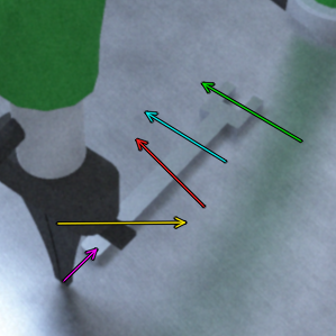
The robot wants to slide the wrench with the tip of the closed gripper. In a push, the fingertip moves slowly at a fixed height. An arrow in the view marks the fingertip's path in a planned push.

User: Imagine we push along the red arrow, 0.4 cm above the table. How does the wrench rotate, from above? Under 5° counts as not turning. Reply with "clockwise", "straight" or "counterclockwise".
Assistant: clockwise
